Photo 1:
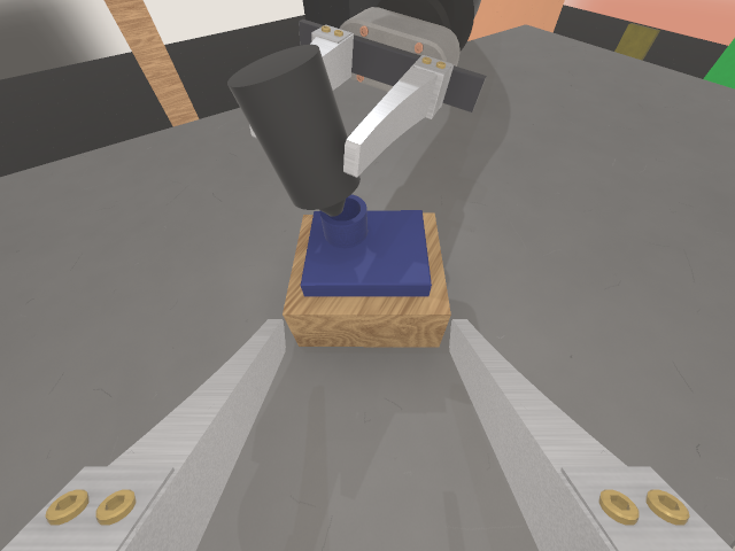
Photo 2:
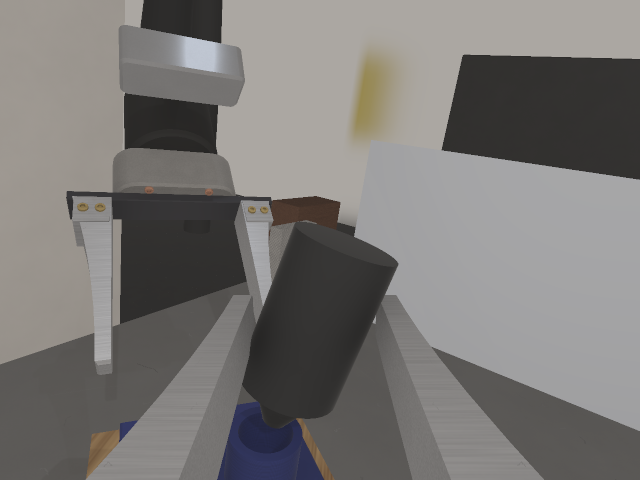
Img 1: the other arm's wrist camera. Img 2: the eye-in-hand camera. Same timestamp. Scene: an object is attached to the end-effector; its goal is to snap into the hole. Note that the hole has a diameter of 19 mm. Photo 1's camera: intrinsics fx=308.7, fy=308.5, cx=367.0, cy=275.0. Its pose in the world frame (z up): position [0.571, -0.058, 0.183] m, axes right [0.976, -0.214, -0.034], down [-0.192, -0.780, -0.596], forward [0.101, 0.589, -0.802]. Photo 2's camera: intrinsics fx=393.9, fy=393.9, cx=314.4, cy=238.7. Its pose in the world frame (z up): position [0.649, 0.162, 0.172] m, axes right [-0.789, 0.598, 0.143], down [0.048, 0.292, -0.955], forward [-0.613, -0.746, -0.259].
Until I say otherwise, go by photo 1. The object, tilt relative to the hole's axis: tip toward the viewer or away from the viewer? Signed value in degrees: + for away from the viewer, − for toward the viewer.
-5
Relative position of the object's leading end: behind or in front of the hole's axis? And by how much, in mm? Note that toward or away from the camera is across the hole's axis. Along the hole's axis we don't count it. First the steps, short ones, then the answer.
Photo 1: tip at [335, 211], hole at [343, 208]
Photo 2: tip at [273, 419], hole at [266, 431]
Let g be the gap along the axis, d the offset away from photo 1's camera, and s the offset to the right in photo 1
s ≈ -4.2 mm
In photo 1 it looks -0.7 mm out along the axis: 0.76 g + 0.65 d + 0.01 s = -0.7
In photo 2 it looks 4.0 mm out along the axis: 0.75 g - 0.56 d - 0.35 s = 4.0
Solving: g = 1.4 mm, d = -2.6 mm
Answer: in front, 2.6 mm
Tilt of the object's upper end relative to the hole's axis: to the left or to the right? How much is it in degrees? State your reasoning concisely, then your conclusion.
Tip at [335, 211]
50 mm back along its center line: [295, 116]
If it were straight, that would be at [320, 115]
The difference has a component of 26.3 px to the left
At about 2.49 px/mm, that's 26.3 / 2.49 = 10.6 mm
Its upper end leans asin(10.6 / 50) = 12° that way, so its tip points to the right
Answer: left, 12 degrees
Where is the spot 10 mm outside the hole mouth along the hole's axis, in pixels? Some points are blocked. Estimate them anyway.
[341, 193]
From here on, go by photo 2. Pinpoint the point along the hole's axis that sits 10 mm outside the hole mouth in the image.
[269, 407]
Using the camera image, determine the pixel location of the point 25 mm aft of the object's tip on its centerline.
[298, 359]
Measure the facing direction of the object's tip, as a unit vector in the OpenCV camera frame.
[-0.36, 0.91, 0.20]
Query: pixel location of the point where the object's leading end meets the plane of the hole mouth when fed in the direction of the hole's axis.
[273, 423]
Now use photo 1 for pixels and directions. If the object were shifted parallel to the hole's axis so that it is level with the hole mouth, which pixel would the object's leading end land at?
[335, 213]
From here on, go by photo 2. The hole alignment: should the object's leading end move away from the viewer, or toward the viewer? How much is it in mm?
toward, 4.5 mm
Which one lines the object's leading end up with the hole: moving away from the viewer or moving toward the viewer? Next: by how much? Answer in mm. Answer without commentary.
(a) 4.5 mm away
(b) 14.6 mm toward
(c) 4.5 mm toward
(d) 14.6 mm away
c
